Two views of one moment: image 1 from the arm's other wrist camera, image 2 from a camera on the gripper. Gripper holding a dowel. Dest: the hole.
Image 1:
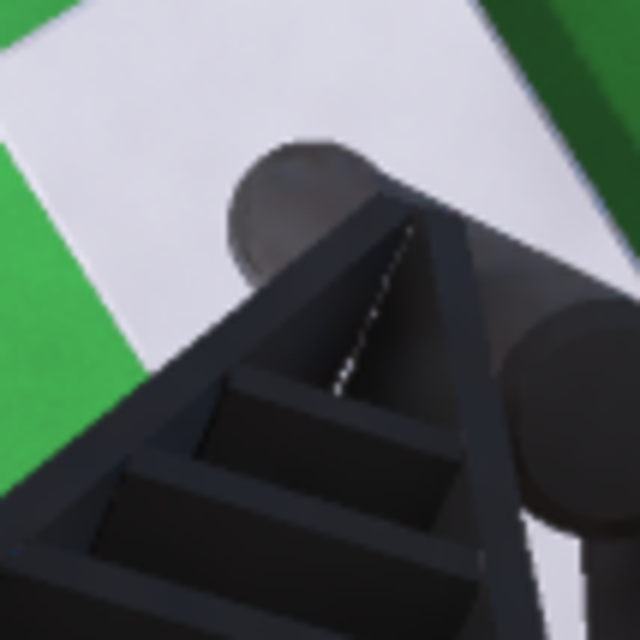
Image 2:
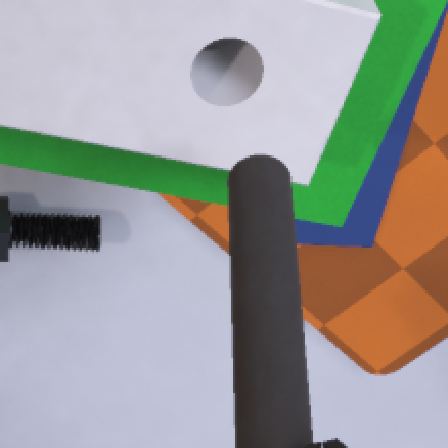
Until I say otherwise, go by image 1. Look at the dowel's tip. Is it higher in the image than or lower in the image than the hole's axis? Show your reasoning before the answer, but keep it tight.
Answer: Tip at [322, 229], hole at [313, 226]
Gap along the axis ≈ 23.3 mm
Pushed straight in, it lands at [319, 211]
Its miss has a component of 15.6 px up in the image
Scale that way ≈ 17.05 px/mm
Offset = 15.6 / 17.05 = 0.9 mm
=> Higher

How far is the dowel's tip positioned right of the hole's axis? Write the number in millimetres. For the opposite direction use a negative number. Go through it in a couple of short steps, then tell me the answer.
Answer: Tip at [322, 229], hole at [313, 226]
Gap along the axis ≈ 23.3 mm
Pushed straight in, it lands at [319, 211]
Its miss has a component of 5.6 px right
Scale that way ≈ 17.07 px/mm
Offset = 5.6 / 17.07 = 0.3 mm
=> 0.3

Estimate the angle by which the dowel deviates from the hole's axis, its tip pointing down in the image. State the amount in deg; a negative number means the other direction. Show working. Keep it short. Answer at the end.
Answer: Tip at [322, 229]
50 mm back along its center line: [522, 363]
If it were straight, that would be at [335, 291]
The difference has a component of 73.7 px down in the image
At about 27.39 px/mm, that's 73.7 / 27.39 = 2.7 mm
Its back end leans asin(2.7 / 50) = 3° that way, so its tip points up in the image
=> -3

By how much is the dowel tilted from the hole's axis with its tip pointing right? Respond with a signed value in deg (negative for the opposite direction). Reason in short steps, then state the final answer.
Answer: Tip at [322, 229]
50 mm back along its center line: [522, 363]
If it were straight, that would be at [335, 291]
The difference has a component of 188.1 px right
At about 27.43 px/mm, that's 188.1 / 27.43 = 6.9 mm
Its back end leans asin(6.9 / 50) = 8° that way, so its tip points left
=> -8

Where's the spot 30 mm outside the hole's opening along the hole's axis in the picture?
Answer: [317, 253]

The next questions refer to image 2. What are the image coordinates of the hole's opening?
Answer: [227, 72]

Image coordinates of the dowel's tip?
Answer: [259, 176]

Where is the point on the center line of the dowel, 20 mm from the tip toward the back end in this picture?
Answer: [265, 286]

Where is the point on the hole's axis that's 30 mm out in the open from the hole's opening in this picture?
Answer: [266, 202]

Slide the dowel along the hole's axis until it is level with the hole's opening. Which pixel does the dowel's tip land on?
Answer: [229, 78]
